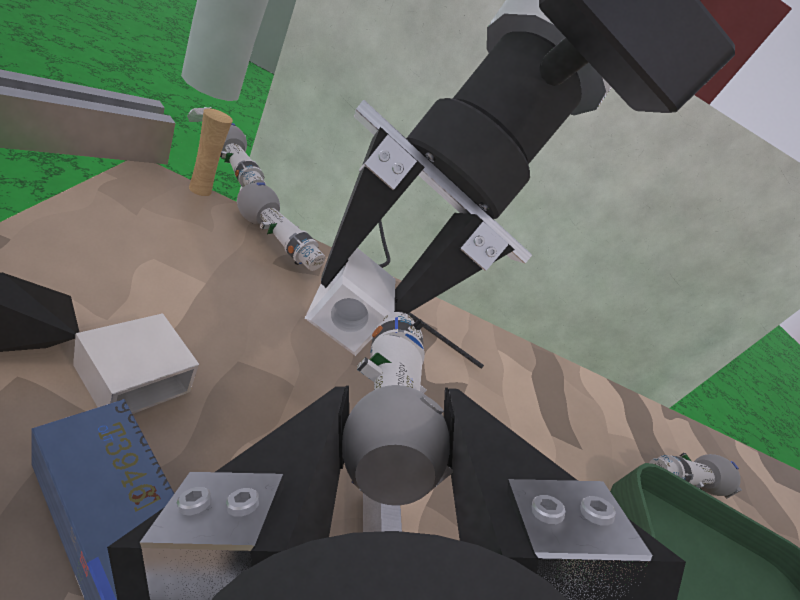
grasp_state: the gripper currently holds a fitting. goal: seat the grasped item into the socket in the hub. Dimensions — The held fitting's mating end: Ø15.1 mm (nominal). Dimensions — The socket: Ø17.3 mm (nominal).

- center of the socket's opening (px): (349, 315)
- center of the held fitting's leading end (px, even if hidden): (397, 326)
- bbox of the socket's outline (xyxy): [330, 298, 368, 332]
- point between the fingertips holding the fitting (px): (396, 411)
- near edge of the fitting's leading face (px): (400, 312)
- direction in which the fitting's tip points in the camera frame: [0.02, -0.39, 0.92]
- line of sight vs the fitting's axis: 27°
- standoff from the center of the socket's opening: 11.2 mm
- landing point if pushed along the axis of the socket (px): (398, 315)
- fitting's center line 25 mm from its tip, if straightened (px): (397, 356)
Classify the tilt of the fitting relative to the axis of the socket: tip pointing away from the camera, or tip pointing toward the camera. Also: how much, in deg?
0°
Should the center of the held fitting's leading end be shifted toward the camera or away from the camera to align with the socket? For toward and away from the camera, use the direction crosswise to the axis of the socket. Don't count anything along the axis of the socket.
away
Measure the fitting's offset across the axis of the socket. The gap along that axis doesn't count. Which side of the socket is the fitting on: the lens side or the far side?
the lens side
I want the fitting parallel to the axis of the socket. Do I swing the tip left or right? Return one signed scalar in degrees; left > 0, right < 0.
0
